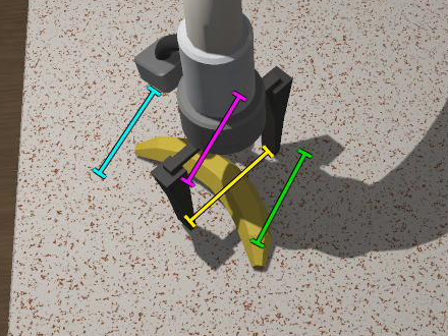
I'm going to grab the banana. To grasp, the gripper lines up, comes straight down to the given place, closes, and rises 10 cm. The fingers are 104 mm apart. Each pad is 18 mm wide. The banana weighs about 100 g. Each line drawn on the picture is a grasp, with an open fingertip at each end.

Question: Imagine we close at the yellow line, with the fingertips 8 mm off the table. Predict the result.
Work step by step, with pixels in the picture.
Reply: Open fingertips: (189, 221) and (268, 151)
Way in: clear.
The fingers overlap it by 22 mm from their tips.
Width at the pads: 36 mm
Once gripped, the pads press on it head-on.
Weight: about 100 g
Center of mass: (216, 183), 9 mm horizontally from the middle of where it's gripped
The pads can hold that.
Answer: It's held firmly, and lifts cleanly.
